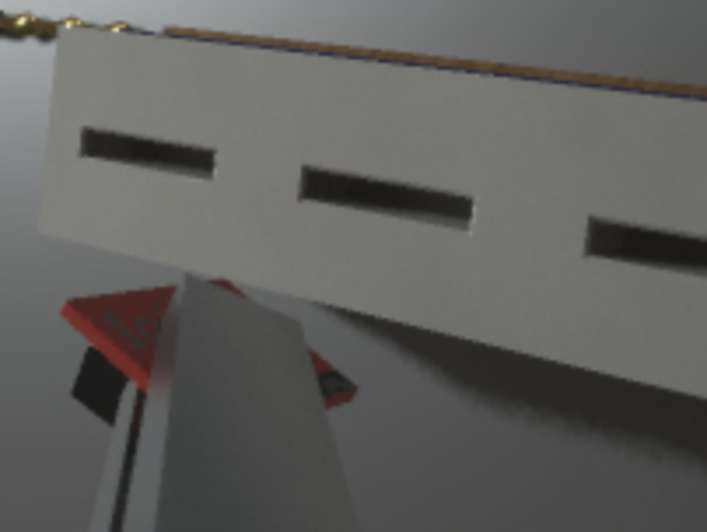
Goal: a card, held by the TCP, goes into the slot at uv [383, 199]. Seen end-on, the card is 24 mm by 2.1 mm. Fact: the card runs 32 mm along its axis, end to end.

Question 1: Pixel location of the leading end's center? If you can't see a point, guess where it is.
(287, 337)
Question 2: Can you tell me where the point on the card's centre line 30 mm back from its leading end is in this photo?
(142, 368)
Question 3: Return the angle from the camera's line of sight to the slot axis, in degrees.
29°
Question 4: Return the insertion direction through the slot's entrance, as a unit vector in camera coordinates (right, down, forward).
[0.59, -0.04, 0.80]
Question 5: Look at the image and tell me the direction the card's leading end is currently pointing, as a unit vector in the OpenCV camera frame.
[0.58, -0.04, 0.81]
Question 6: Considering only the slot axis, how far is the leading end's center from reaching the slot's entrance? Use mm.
19 mm
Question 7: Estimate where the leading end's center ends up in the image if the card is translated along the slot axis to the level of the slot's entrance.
(359, 322)
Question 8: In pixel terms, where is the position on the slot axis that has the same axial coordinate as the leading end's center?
(311, 203)
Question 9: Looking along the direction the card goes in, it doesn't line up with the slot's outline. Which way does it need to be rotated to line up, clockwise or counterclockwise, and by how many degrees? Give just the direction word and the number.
counterclockwise 23
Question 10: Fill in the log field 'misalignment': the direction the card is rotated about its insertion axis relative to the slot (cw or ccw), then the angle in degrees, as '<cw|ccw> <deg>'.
cw 23
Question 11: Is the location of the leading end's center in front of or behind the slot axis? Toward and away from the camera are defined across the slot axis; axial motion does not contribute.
behind
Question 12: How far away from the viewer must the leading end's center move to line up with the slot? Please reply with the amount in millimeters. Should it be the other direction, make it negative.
-7
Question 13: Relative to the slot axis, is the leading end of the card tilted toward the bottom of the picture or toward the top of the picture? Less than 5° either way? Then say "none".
none
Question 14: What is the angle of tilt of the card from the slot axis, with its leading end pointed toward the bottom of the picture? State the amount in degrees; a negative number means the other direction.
0
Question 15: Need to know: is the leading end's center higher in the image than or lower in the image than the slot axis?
lower
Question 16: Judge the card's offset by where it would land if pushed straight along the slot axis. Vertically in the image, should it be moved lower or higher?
Higher
